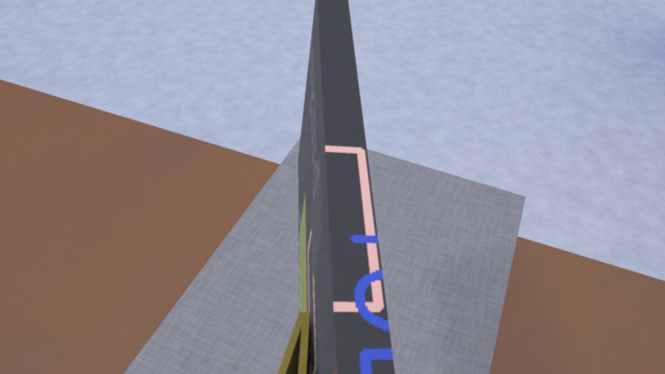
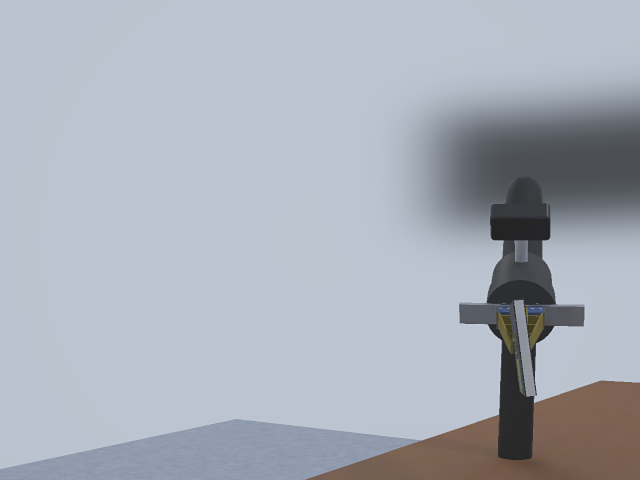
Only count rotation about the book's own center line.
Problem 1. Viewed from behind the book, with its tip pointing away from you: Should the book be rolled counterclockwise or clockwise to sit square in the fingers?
counterclockwise
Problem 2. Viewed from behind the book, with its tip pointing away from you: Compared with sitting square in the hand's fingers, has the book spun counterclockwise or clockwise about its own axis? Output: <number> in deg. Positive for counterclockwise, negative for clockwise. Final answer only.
-7
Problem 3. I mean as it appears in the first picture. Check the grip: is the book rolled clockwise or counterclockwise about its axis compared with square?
clockwise
